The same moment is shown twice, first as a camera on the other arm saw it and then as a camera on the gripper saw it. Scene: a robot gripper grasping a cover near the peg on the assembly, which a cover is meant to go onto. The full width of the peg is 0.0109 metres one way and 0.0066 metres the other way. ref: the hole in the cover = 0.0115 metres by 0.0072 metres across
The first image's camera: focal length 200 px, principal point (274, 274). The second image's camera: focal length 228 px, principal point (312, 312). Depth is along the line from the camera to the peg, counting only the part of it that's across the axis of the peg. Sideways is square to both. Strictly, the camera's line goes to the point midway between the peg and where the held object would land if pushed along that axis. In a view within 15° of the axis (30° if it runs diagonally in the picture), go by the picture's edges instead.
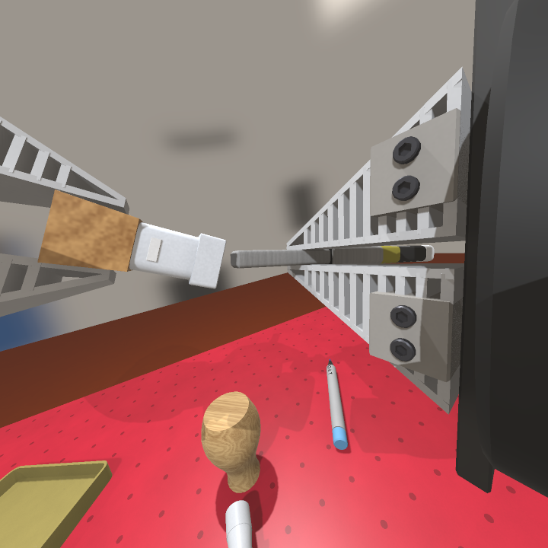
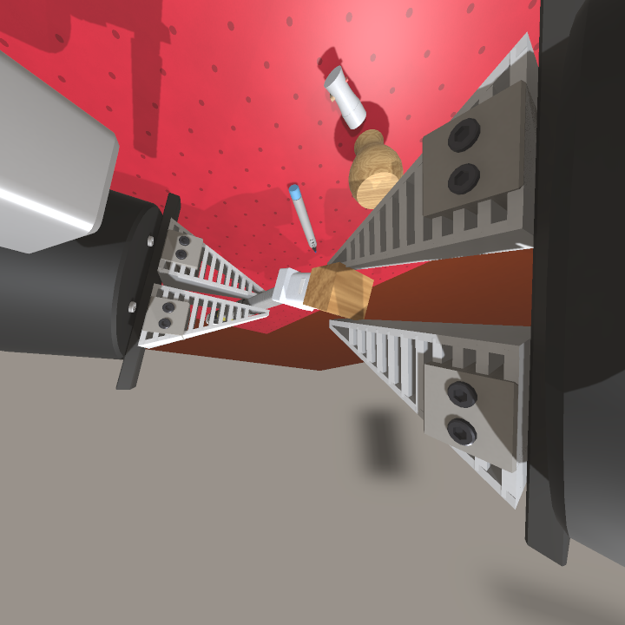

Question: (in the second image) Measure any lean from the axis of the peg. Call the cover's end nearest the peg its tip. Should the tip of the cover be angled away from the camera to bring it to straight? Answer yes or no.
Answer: no
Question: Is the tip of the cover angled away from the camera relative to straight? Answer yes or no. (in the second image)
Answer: yes
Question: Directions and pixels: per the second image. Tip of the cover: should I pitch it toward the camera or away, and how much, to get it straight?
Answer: Toward, 8°
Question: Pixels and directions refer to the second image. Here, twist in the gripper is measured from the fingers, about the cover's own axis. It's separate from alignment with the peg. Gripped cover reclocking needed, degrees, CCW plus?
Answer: +17°
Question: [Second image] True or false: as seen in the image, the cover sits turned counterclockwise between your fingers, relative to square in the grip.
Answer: False
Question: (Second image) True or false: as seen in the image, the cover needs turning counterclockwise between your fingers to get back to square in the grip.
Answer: True
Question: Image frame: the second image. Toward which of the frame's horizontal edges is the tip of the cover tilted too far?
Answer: Toward the top edge
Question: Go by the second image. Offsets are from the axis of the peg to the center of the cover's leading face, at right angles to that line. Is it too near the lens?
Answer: No
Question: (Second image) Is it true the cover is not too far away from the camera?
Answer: No
